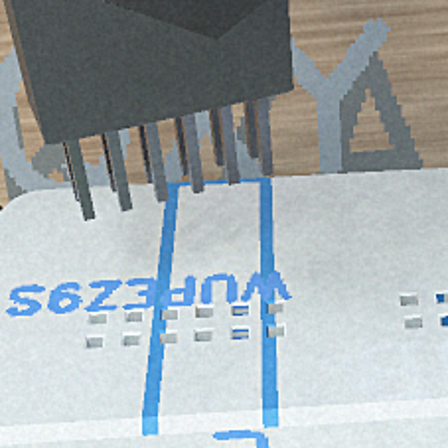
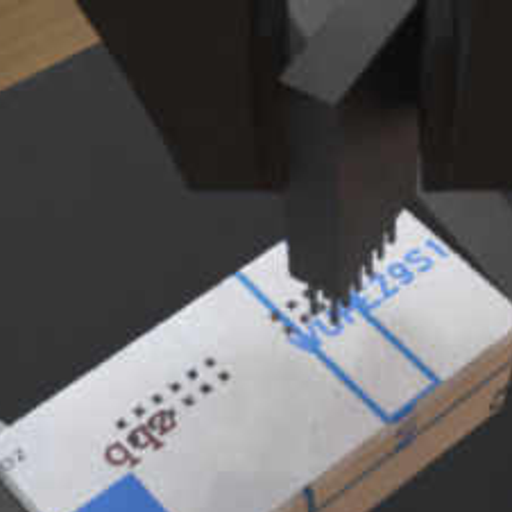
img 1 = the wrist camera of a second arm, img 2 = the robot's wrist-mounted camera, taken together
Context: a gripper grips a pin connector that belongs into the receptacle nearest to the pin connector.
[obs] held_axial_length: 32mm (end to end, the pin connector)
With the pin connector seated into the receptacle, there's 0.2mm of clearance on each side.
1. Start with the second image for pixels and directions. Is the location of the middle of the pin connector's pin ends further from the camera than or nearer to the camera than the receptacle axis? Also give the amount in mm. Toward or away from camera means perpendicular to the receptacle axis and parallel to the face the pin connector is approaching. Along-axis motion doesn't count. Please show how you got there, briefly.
The second image: tip at [353, 277], receptacle at [323, 294]
The first image: tip at [175, 184], receptacle at [186, 323]
Let g be the gap along the axis, d the offset away from the second image's camera, and s the offset to the right in the second image
s ≈ 3.5 mm
In the second image it looks 1.8 mm out along the axis: 0.61 g + 0.79 d - 0.02 s = 1.8
In the first image it looks 9.7 mm out along the axis: 0.76 g - 0.43 d + 0.48 s = 9.7
Solving: g = 8.3 mm, d = -4.0 mm
Final answer: nearer, 4.0 mm

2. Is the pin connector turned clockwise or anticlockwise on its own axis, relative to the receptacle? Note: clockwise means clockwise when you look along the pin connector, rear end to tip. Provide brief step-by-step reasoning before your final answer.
Across its tip, its midline runs from [340, 271] to [366, 283]
Matched to the receptacle, that would run from [343, 268] to [363, 286]
So it's rolled about 19° anticlockwise
Final answer: anticlockwise

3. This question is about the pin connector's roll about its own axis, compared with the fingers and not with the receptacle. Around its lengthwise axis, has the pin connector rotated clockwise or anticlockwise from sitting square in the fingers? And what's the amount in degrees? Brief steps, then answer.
Across its tip, its midline runs from [340, 271] to [366, 283]
Square in the fingers, that would run from [338, 277] to [368, 277]
So it's rolled about 30° clockwise
Final answer: clockwise, 30 degrees

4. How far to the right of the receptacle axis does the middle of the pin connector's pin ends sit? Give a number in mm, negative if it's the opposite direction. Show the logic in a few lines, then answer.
Tip at [353, 277], receptacle at [323, 294]
Gap along the axis ≈ 8.2 mm
Pushed straight in, it lands at [353, 322]
Its miss has a component of 29.4 px to the right
Scale that way ≈ 8.45 px/mm
Offset = 29.4 / 8.45 = 3.5 mm
Final answer: +3.5
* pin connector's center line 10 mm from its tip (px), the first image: [154, 52]
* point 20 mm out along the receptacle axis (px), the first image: [145, 66]
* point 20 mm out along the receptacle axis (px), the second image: [318, 171]
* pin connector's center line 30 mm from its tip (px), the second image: [354, 51]
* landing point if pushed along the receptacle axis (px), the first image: [189, 276]

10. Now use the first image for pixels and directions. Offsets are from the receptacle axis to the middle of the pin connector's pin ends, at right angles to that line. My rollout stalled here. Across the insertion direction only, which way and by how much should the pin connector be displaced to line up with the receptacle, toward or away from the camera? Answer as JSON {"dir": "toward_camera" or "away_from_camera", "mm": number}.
{"dir": "toward_camera", "mm": 5.3}
